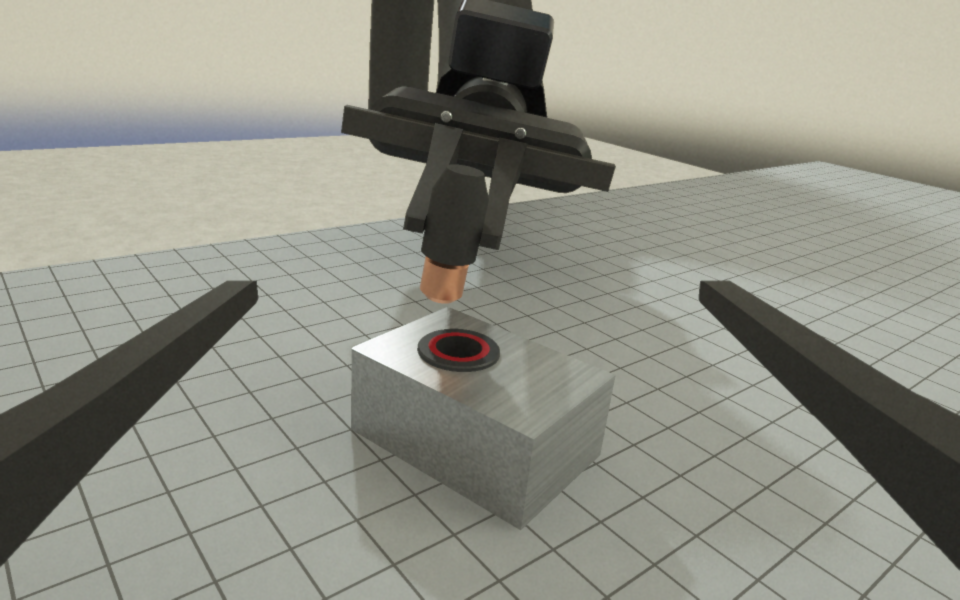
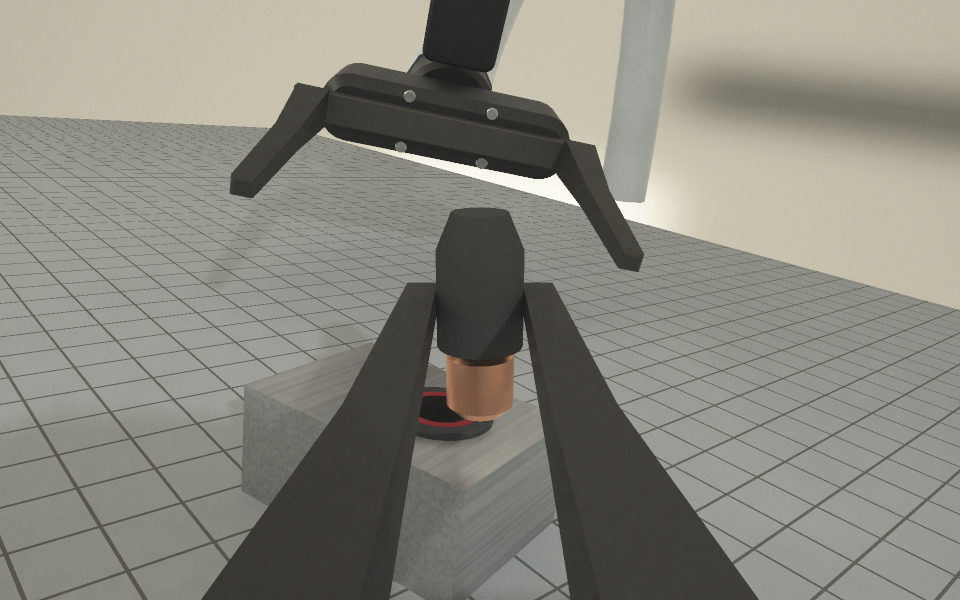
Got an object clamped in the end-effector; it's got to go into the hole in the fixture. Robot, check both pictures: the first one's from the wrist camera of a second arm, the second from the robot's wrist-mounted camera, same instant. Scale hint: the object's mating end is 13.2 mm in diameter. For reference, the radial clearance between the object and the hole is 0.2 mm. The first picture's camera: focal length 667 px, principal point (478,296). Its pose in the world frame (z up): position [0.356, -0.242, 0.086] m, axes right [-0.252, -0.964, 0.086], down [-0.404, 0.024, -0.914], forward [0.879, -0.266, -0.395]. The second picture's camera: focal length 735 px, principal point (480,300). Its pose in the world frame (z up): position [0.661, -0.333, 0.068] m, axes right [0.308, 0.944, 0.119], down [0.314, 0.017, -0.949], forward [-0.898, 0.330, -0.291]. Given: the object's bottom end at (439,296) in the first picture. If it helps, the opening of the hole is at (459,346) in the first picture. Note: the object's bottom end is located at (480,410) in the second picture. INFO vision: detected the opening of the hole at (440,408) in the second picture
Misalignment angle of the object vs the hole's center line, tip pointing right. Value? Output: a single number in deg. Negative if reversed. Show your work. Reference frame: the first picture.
Tip at (439,296)
30 mm back along its center line: (458,202)
If it were straight, that would be at (446,200)
The difference has a component of 12.4 px right
At about 3.5 px/mm, that's 12.4 / 3.5 = 3.5 mm
Its rear end leans asin(3.5 / 30) = 7° that way, so its tip points left
So: -7
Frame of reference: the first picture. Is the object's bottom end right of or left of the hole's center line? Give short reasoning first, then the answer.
Tip at (439,296), hole at (459,346)
Gap along the axis ≈ 8.0 mm
Pushed straight in, it lands at (438,320)
Its miss has a component of 22.7 px left
Scale that way ≈ 3.36 px/mm
Offset = 22.7 / 3.36 = 6.8 mm
So: Left
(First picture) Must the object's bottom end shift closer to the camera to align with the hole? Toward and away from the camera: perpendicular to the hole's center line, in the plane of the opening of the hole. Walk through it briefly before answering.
The first picture: tip at (439,296), hole at (459,346)
The second picture: tip at (480,410), hole at (440,408)
Let g be the gap along the axis, d the offset away from the first picture's camera, and s the offset to the right in the first picture
s ≈ -6.7 mm
In the first picture it looks 14.6 mm out along the axis: 0.89 g + 0.46 d + 0.01 s = 14.6
In the second picture it looks 0.4 mm out along the axis: 0.9 g - 0.43 d - 0.03 s = 0.4
Solving: g = 8.0 mm, d = 16.3 mm
So: Yes
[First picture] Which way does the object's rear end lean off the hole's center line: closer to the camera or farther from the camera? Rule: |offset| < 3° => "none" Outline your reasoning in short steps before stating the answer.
Tip at (439,296)
30 mm back along its center line: (458,202)
If it were straight, that would be at (446,200)
The difference has a component of 0.4 px closer to the camera
At about 0.94 px/mm, that's 0.4 / 0.94 = 0.4 mm
Its rear end leans asin(0.4 / 30) = 1° that way, so its tip points farther from the camera
So: none
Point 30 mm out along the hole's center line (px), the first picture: (467,247)
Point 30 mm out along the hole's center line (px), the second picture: (455,278)
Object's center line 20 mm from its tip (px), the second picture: (480,314)
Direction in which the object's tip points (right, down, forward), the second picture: [0.00, 0.96, 0.29]
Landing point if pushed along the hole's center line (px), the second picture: (475,447)
